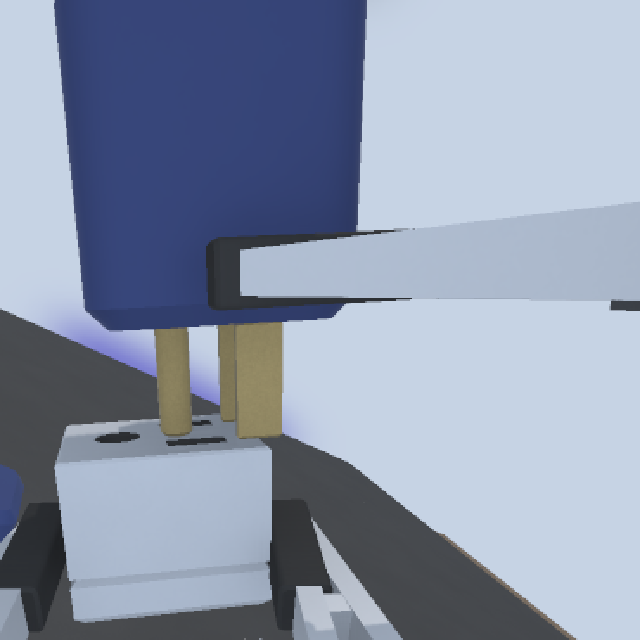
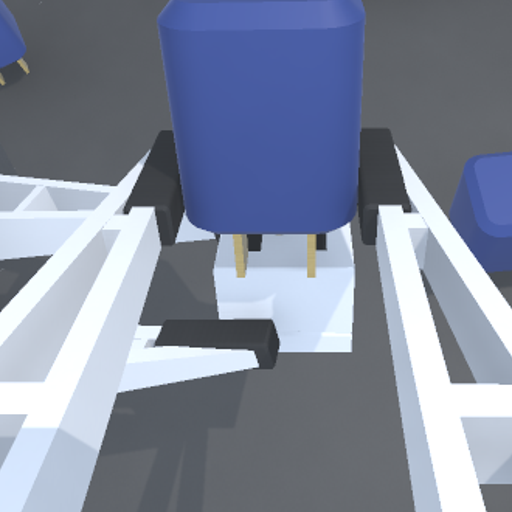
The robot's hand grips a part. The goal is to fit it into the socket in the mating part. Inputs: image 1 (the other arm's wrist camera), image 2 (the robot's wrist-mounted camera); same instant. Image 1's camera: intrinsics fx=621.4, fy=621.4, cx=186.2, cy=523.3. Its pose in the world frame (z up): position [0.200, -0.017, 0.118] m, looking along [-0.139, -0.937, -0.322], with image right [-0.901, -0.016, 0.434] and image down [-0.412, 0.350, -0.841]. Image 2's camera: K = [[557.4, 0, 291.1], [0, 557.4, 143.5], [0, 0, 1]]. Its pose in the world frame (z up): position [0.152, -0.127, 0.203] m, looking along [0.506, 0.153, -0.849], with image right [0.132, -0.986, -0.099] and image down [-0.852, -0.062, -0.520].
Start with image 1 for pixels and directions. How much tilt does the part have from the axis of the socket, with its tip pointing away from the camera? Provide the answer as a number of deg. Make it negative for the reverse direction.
0
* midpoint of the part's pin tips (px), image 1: (215, 430)
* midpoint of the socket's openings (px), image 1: (156, 434)
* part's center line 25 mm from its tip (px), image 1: (209, 249)
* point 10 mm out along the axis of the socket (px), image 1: (152, 366)
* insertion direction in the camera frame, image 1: [0.05, 0.94, 0.35]
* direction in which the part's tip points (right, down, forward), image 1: [0.05, 0.94, 0.35]
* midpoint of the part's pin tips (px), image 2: (278, 248)
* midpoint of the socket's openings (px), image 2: (286, 220)
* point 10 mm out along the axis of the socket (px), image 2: (284, 180)
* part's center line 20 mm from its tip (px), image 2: (274, 160)
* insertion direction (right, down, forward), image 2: [0.02, 0.86, 0.50]
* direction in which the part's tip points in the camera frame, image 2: [0.02, 0.86, 0.50]
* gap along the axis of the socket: 0.2 mm
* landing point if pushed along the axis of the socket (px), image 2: (278, 249)
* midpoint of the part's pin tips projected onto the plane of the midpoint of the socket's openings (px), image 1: (215, 431)

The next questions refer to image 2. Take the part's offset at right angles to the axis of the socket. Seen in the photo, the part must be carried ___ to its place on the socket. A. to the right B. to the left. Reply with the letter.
A

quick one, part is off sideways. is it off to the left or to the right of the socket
to the left
